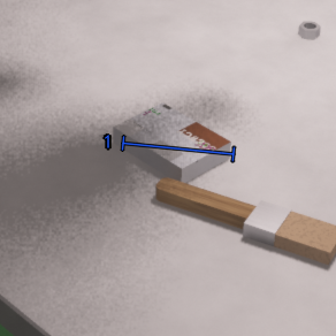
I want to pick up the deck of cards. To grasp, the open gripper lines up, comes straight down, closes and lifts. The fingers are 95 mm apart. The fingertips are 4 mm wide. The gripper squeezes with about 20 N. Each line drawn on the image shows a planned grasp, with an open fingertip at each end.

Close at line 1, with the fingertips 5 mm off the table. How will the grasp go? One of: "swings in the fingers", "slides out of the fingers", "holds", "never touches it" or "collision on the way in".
collision on the way in
